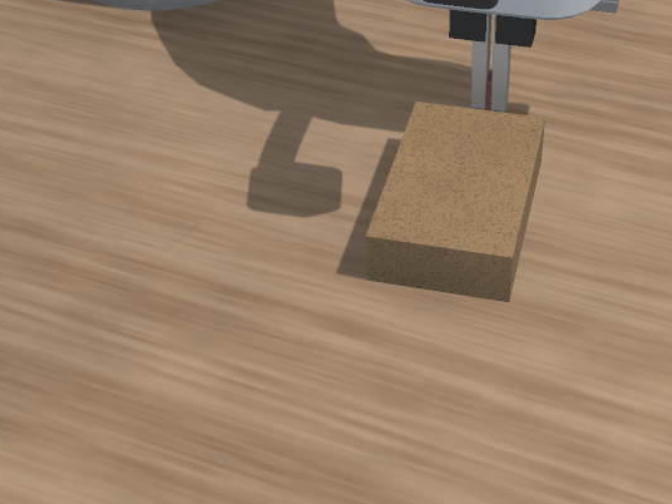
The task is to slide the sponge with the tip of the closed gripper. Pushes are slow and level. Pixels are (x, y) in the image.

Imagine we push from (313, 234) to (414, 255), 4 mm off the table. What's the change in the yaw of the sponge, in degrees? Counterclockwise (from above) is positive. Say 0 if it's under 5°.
21
